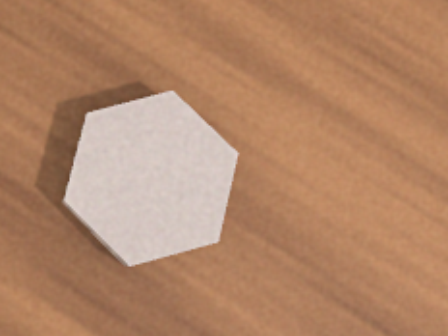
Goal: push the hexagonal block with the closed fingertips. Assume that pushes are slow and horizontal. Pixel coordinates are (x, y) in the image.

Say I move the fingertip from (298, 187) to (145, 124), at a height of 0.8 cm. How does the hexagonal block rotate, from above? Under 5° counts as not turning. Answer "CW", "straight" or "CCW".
CCW
